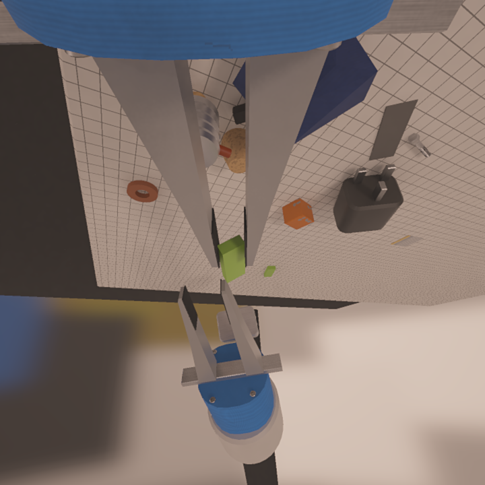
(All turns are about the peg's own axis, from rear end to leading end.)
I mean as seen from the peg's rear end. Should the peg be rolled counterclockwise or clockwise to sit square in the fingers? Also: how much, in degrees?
28.3 deg clockwise

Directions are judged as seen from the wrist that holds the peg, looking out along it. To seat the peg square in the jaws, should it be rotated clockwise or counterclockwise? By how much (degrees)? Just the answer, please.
28.3 deg clockwise

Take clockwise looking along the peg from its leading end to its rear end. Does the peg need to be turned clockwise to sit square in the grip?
no
